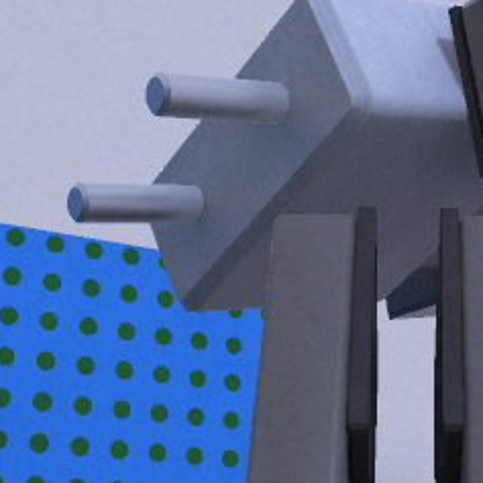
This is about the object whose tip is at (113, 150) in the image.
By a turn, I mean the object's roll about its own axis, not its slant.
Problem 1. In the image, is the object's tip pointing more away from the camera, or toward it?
Toward
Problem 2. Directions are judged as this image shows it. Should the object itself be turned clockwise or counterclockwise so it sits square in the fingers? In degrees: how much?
19° clockwise
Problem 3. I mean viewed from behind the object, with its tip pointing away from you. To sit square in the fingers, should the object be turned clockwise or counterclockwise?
Counterclockwise
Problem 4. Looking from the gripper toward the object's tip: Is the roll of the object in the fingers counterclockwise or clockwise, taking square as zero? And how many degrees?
19° clockwise
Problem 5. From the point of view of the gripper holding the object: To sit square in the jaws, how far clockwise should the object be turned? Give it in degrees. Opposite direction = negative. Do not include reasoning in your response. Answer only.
-19
